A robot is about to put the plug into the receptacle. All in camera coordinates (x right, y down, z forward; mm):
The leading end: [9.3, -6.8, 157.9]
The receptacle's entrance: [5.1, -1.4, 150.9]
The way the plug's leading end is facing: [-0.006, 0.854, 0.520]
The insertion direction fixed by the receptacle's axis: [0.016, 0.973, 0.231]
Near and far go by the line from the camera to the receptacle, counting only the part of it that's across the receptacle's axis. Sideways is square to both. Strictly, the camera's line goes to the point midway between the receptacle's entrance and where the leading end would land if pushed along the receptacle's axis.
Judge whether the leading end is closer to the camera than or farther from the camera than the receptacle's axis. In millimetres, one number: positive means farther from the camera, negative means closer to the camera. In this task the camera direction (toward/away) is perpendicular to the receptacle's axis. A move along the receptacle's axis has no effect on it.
8.2

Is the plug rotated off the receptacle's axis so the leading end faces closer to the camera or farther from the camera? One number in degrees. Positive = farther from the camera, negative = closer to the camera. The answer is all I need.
18

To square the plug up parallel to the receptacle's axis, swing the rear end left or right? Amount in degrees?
left, 2°

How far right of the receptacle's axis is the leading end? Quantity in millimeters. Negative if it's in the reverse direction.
3.9
